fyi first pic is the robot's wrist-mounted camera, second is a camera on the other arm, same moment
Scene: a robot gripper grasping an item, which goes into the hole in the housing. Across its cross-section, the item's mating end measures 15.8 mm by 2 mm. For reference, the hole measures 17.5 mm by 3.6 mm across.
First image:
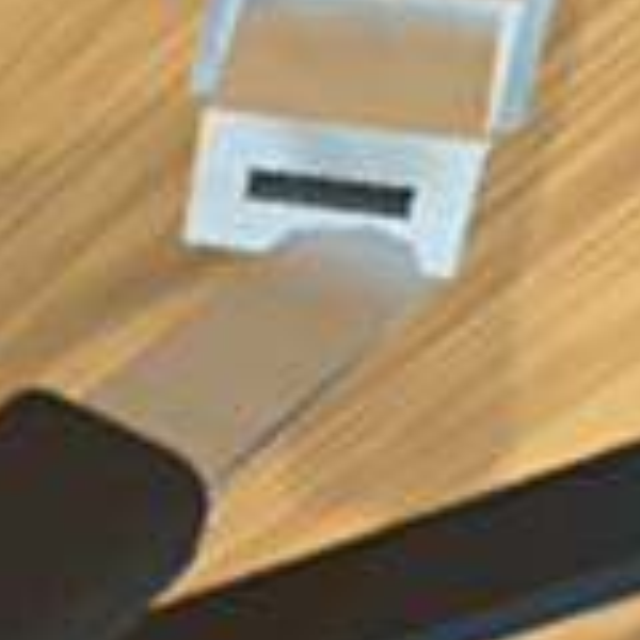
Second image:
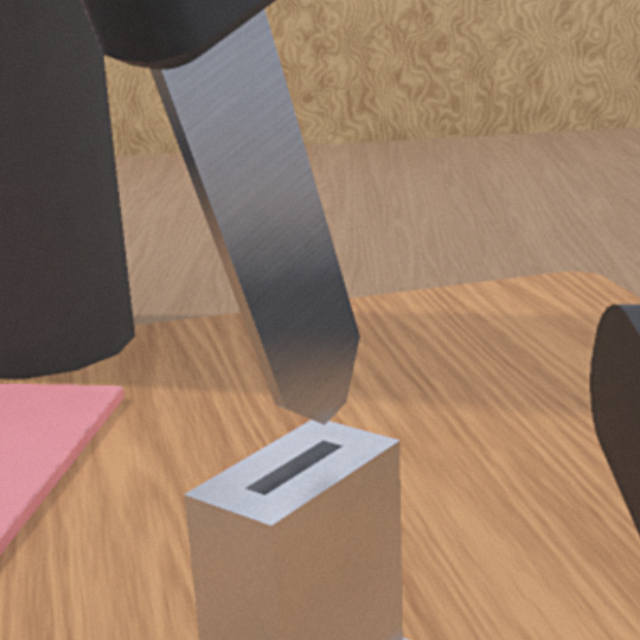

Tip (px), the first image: (390, 238)
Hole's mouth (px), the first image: (329, 193)
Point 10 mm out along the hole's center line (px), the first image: (319, 235)
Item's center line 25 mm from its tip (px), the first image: (277, 333)
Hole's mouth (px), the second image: (295, 466)
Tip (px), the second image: (332, 412)
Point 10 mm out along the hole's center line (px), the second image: (291, 399)
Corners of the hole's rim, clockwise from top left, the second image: (244, 488), (323, 440), (343, 445), (265, 495)
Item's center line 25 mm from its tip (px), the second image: (284, 268)
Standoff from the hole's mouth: 6 mm
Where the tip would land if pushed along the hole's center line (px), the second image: (334, 449)
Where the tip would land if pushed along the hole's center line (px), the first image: (395, 214)
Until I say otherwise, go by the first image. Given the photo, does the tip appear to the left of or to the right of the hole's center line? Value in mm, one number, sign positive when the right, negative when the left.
7
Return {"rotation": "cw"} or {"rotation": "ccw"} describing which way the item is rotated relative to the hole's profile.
{"rotation": "cw"}
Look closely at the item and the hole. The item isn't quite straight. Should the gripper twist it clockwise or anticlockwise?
anticlockwise
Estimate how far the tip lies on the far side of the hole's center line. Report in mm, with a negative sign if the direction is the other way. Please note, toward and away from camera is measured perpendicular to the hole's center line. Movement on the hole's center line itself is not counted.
1
